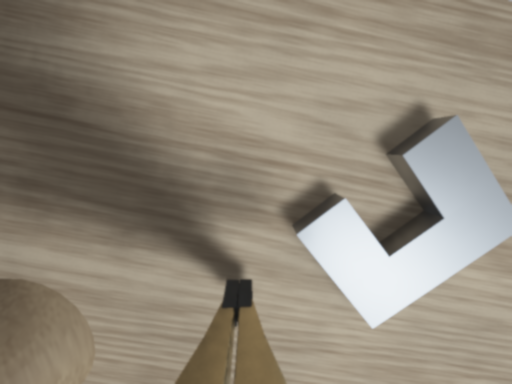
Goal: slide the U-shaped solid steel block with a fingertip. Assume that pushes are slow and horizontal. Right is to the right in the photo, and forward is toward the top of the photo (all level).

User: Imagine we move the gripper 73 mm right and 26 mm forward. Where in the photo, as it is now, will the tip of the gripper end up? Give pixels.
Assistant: [379, 239]

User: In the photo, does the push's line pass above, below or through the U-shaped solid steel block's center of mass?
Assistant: Through it

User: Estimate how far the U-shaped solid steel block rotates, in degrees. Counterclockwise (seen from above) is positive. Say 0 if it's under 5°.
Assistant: 0

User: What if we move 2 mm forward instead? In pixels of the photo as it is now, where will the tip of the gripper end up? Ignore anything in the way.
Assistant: [239, 283]

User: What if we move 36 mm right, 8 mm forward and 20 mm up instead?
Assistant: [317, 296]
